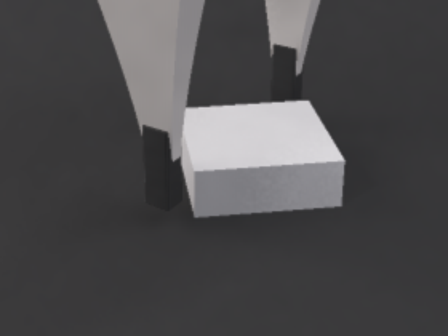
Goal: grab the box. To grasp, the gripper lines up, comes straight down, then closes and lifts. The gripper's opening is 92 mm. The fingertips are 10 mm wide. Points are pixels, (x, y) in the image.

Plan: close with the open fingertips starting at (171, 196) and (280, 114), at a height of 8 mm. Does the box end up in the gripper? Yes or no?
No
